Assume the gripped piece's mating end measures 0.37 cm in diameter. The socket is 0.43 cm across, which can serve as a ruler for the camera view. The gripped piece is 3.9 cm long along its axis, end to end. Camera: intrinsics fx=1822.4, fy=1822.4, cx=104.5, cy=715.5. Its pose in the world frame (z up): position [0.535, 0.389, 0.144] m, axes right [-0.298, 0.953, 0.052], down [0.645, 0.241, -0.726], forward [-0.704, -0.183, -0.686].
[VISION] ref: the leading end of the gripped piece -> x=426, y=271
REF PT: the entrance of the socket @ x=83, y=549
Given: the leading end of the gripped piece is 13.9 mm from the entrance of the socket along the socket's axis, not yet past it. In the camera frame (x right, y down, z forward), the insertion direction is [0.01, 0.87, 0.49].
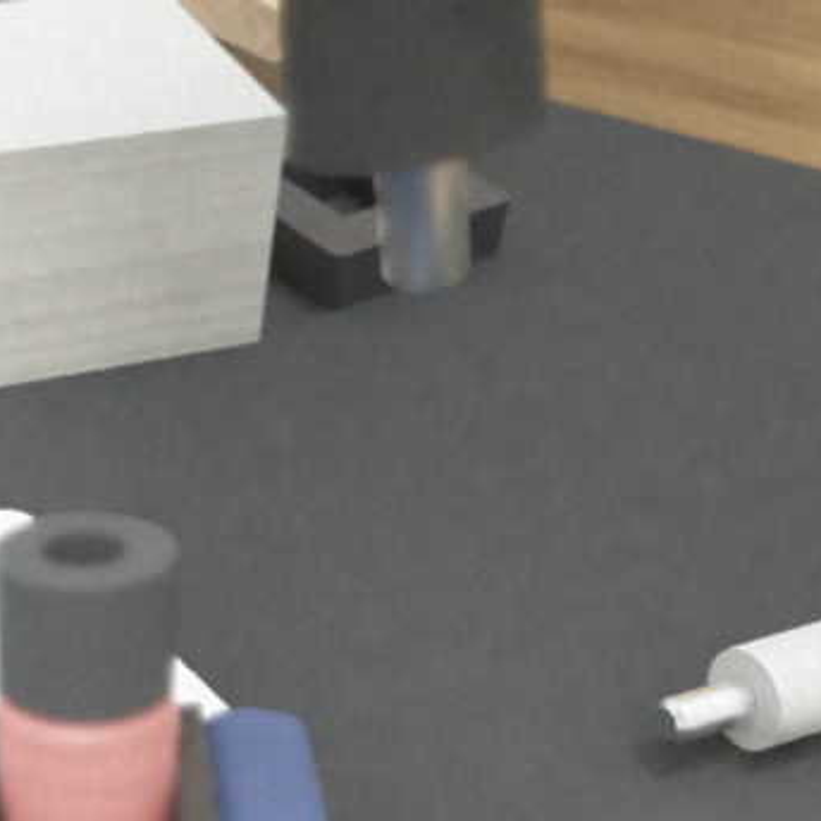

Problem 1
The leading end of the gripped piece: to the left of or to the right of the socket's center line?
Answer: Right
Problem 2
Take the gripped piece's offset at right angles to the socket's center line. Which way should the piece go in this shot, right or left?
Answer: It should go left.
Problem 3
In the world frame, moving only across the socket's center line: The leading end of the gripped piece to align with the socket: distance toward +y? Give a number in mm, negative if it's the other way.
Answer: -15.0
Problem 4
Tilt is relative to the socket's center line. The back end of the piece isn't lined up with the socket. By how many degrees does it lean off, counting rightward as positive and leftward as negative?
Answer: -9°
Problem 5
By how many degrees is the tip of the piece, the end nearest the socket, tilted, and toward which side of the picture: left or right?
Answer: 9° to the right
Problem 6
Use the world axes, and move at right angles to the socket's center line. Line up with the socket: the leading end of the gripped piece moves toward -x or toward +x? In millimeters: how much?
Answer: 3.1 mm +x
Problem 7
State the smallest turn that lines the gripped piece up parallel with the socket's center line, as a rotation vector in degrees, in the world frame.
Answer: [-6, -12, -3]
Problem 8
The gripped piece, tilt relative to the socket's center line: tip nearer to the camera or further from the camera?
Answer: Further
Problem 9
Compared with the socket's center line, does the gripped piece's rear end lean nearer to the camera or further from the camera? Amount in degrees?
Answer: 11° nearer
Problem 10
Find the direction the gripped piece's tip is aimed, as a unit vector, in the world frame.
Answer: [-0.01, 0.23, -0.97]
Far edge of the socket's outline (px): x=87, y=531
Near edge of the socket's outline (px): x=79, y=567
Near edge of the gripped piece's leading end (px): x=430, y=291
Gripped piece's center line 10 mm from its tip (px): x=411, y=46
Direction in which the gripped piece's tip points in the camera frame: [0.17, 0.76, 0.63]
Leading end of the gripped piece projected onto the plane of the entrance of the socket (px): x=403, y=560
